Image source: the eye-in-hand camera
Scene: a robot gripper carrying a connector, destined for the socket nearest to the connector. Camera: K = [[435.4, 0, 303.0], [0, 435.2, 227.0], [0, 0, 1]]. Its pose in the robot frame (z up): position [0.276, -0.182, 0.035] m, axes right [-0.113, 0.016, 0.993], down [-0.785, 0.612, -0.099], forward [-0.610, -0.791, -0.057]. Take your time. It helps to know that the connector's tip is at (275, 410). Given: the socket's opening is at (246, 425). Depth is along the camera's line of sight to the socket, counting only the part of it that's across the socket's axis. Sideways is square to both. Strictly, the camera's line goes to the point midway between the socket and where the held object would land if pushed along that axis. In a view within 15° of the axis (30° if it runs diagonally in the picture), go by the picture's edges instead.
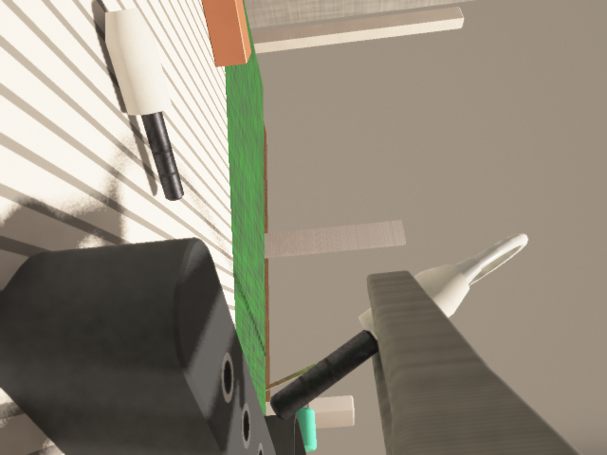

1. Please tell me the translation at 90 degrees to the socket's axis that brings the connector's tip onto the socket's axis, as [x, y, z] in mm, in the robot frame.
[-3.7, 1.2, 0.0]
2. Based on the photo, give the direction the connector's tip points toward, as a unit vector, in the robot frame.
[-0.26, 0.43, -0.86]
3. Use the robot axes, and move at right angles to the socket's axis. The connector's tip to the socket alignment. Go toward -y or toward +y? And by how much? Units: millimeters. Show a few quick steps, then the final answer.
Move toward the bottom of the picture ≈ 2.8 mm, along [-0.49, 0.87, 0.00]
Move away from the viewer ≈ 2.7 mm, along [-0.87, -0.49, 0.00]
y: 2.8 × 0.87 + 2.7 × -0.49 = 1.1 mm
So: +y, 1.1 mm
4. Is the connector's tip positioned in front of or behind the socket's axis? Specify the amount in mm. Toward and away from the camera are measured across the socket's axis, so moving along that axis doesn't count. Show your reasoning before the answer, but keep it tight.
Tip at (275, 410), socket at (246, 425)
Gap along the axis ≈ 7.7 mm
Pushed straight in, it lands at (243, 413)
Its miss has a component of 2.4 px toward the viewer
Scale that way ≈ 0.88 px/mm
Offset = 2.4 / 0.88 = 2.7 mm
So: in front, 2.7 mm
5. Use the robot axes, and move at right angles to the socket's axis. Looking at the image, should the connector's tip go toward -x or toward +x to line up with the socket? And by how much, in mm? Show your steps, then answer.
Move toward the bottom of the picture ≈ 2.8 mm, along [-0.49, 0.87, 0.00]
Move away from the viewer ≈ 2.7 mm, along [-0.87, -0.49, 0.00]
x: 2.8 × -0.49 + 2.7 × -0.87 = -3.7 mm
So: -x, 3.7 mm
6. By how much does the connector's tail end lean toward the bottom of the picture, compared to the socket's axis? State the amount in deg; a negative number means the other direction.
-30
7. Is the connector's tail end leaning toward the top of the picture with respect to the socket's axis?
yes
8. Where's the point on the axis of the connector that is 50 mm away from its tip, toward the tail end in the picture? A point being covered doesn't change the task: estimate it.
(436, 292)
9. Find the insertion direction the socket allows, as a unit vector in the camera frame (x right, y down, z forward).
[-0.99, 0.10, 0.06]
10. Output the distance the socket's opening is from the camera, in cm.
11.9 cm
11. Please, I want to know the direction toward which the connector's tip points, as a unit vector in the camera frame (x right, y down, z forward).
[-0.82, 0.55, -0.13]
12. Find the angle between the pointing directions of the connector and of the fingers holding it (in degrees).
108°
